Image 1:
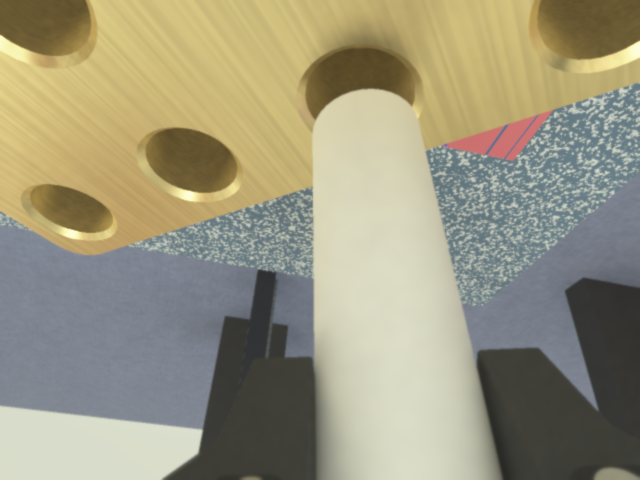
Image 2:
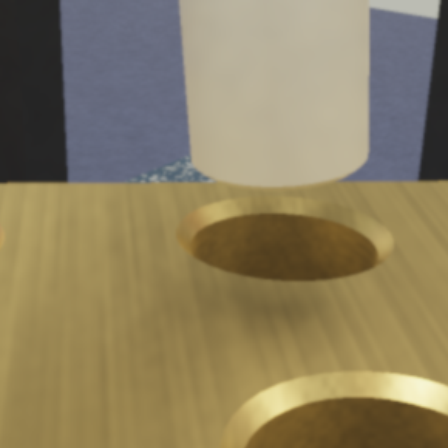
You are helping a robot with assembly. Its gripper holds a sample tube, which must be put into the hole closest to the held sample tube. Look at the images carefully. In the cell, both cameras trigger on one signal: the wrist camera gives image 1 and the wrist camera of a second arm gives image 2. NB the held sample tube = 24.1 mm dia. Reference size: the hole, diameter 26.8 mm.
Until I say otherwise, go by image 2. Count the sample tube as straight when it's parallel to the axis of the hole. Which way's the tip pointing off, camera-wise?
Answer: Away from the camera.
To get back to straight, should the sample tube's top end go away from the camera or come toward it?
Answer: Away
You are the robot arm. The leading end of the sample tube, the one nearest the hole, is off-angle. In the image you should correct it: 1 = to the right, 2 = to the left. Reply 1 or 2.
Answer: 2
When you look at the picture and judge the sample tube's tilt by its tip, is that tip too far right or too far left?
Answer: The tip is too far right.
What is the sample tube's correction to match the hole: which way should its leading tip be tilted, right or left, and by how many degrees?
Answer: Left, 5 degrees
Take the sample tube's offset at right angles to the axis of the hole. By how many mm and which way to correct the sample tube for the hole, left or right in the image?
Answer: 1.3 mm right
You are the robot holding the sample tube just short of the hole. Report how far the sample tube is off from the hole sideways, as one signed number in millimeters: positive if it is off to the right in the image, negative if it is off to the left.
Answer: -1.3 mm
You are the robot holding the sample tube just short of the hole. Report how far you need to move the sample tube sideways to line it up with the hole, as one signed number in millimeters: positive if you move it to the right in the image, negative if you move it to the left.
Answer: +1.3 mm
